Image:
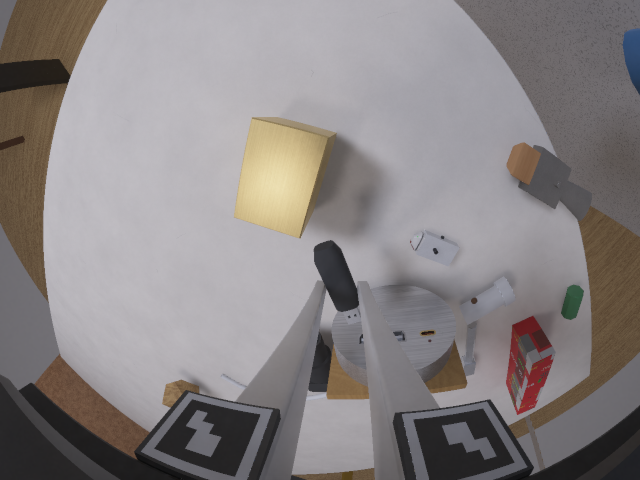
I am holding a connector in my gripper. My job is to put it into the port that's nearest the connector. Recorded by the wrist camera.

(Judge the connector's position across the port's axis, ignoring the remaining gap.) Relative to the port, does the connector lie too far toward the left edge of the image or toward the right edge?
It lies too far toward the left edge.

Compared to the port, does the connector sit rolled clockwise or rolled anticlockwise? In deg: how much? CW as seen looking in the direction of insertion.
anticlockwise, 4 deg

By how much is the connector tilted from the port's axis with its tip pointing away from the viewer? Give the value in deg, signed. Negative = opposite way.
-1

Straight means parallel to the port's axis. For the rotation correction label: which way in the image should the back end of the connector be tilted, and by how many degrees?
Right, 12°

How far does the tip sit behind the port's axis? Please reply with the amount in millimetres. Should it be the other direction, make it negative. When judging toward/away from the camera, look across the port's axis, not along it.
-1
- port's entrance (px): (366, 338)
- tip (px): (355, 318)
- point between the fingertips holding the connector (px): (341, 285)
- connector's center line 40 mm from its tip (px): (330, 262)
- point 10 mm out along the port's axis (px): (365, 327)
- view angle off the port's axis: 42 deg
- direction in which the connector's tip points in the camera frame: [0.37, 0.85, 0.37]
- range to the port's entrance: 16.4 cm
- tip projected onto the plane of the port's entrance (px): (357, 340)
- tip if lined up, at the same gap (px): (364, 316)
